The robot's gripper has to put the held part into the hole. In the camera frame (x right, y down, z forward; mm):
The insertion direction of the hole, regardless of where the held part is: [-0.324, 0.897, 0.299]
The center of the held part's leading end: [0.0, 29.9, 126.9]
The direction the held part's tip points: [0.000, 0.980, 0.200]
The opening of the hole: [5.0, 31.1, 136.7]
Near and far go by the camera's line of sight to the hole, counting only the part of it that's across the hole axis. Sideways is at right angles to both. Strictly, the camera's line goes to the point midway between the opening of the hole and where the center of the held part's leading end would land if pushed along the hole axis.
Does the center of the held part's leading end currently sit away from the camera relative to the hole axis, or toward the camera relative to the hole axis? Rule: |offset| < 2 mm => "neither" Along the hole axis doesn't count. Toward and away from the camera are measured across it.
toward

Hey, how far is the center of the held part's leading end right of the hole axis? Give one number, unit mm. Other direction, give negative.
-4.1

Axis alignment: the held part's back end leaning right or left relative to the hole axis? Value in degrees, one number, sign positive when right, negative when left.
-20

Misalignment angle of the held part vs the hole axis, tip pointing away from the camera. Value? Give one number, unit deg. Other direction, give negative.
-3
